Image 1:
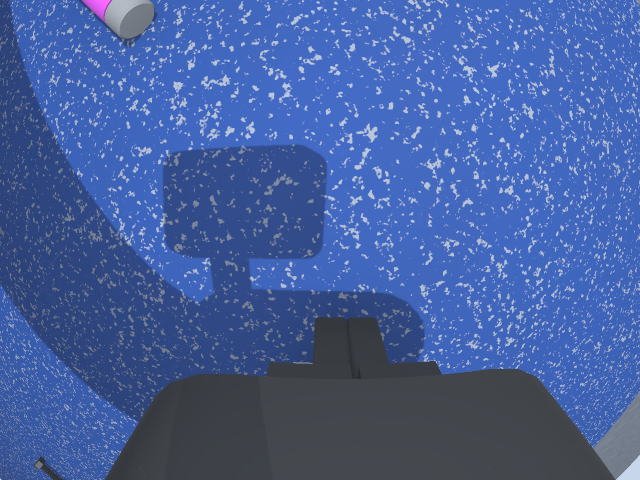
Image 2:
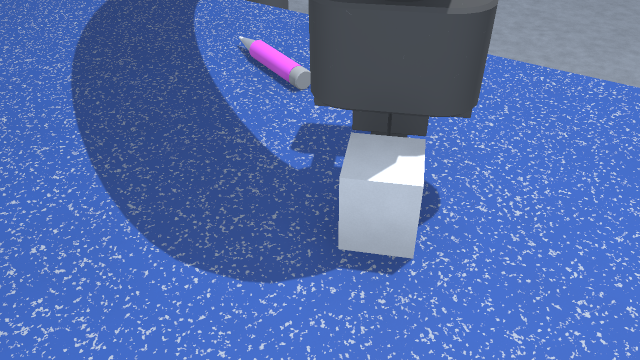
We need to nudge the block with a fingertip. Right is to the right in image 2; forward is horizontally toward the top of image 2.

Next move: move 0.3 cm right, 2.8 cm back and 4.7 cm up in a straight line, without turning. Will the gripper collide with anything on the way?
Yes
